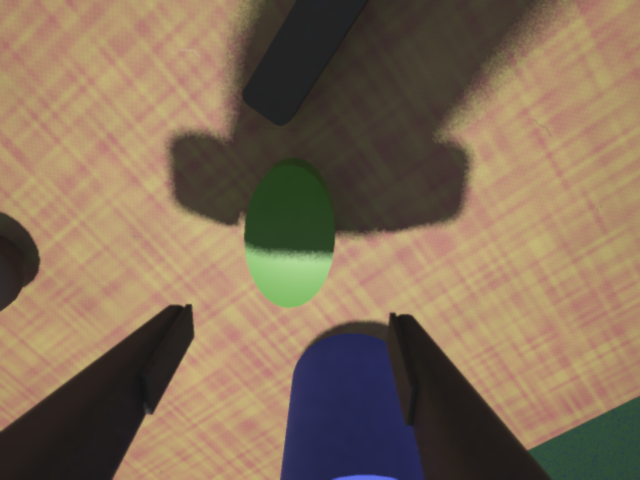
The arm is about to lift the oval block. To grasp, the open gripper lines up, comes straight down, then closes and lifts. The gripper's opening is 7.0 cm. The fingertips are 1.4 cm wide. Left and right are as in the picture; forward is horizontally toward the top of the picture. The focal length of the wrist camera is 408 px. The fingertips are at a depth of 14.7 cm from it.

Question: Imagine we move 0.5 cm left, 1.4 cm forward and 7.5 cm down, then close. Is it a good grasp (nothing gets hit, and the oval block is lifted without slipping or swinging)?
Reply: Yes

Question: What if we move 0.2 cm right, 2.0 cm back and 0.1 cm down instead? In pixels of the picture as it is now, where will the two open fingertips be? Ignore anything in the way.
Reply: (206, 363) and (389, 371)

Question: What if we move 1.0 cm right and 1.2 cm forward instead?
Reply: (219, 291) and (419, 299)
